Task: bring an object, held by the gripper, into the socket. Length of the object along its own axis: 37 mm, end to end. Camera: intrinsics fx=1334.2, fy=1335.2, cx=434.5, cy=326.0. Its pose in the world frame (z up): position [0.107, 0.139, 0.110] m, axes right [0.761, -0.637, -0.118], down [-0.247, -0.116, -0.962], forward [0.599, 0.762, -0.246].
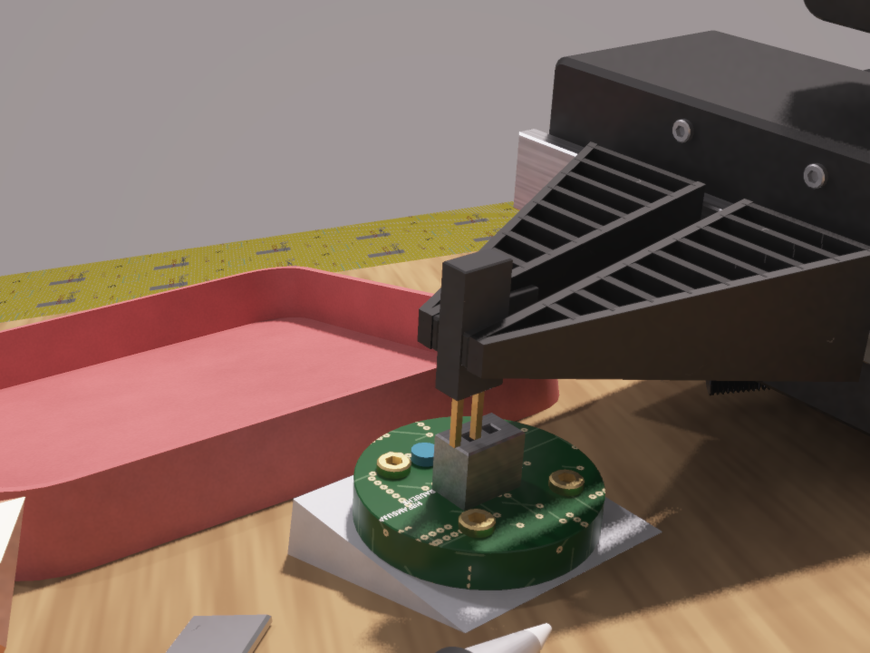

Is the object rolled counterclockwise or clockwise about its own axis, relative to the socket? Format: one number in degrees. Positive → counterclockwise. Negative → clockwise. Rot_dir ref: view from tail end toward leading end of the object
0
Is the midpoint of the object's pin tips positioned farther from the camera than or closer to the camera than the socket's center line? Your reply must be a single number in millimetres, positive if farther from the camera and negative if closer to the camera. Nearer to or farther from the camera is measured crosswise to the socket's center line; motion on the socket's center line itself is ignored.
-6.0
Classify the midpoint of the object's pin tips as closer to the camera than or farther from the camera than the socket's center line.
closer
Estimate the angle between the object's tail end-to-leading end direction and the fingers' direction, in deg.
90
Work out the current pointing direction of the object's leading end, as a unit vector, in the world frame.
[0.00, 0.26, -0.97]
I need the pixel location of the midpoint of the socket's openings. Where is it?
[480, 432]
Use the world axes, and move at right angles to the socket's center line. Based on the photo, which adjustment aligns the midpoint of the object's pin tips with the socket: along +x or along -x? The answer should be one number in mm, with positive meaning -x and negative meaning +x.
-6.2
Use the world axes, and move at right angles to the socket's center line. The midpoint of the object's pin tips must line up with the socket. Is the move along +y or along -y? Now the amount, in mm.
2.3 mm +y
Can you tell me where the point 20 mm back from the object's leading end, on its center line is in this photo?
[471, 345]
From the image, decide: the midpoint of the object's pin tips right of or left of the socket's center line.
left
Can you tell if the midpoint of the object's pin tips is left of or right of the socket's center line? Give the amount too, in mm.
2.8 mm left
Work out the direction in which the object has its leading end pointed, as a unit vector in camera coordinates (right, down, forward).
[-0.05, 0.90, 0.43]
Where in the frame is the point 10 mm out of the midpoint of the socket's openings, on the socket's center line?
[484, 386]
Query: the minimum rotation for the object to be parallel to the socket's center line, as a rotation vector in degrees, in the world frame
[0, 0, 0]
